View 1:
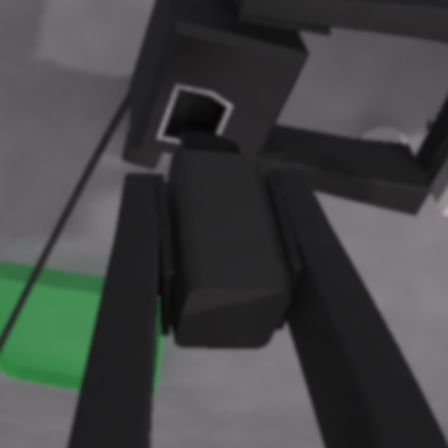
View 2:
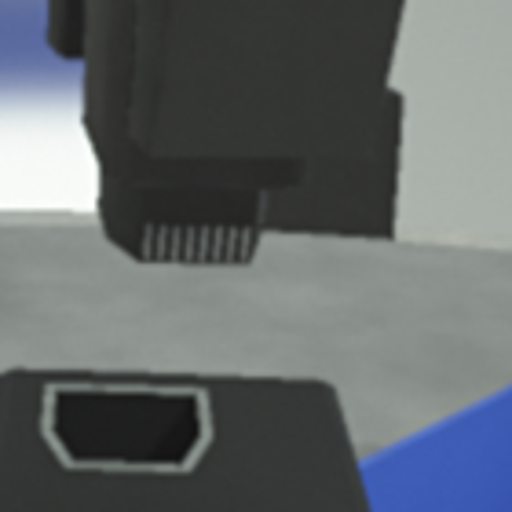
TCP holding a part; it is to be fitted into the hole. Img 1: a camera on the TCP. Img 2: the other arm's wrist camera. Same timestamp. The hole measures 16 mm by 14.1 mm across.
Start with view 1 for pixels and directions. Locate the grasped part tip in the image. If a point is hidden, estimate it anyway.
(204, 159)
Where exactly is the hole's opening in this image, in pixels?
(195, 118)
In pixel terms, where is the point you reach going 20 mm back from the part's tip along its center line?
(215, 221)
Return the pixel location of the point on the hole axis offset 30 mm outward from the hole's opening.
(208, 199)
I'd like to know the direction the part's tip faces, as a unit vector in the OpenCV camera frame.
[-0.03, -0.66, 0.75]
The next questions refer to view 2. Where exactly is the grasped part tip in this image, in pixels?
(181, 236)
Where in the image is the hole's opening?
(126, 425)
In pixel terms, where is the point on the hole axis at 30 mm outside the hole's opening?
(137, 160)
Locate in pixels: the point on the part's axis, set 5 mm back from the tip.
(185, 189)
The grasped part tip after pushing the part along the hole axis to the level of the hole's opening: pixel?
(168, 420)
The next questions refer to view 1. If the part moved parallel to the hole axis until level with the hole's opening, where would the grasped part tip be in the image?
(195, 103)
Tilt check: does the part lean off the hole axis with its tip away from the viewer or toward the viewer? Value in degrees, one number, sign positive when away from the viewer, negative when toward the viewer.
+2.0
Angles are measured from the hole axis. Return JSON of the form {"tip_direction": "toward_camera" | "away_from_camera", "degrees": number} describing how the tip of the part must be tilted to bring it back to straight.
{"tip_direction": "toward_camera", "degrees": 2.0}
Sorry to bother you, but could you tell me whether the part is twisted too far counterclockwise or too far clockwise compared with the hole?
Counterclockwise
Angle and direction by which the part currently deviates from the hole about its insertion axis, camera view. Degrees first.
7.5° counterclockwise
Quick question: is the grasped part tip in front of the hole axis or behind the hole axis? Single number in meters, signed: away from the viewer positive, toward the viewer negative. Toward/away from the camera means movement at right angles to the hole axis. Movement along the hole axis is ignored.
-0.0047
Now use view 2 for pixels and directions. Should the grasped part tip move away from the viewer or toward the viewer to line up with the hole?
toward
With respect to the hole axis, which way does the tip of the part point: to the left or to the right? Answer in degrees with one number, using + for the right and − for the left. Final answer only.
-2.1
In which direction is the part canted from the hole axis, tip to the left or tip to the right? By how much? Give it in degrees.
left, 2.1°
